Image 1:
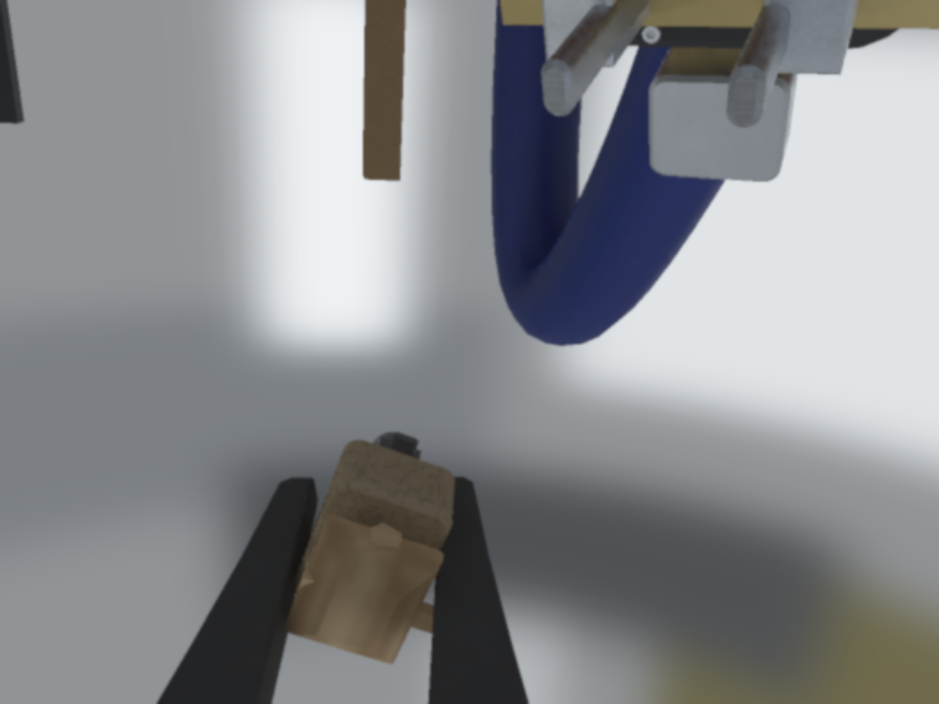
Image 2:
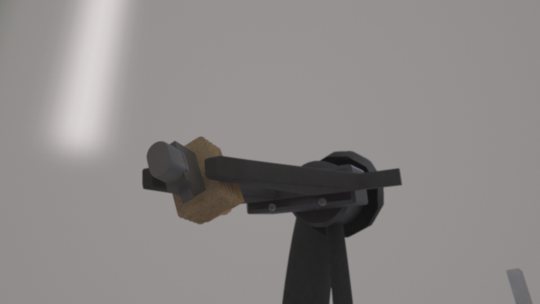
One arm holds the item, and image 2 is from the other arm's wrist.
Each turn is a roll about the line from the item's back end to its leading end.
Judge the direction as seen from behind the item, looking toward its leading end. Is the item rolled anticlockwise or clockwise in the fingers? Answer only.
Clockwise
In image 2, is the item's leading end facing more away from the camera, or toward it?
Toward
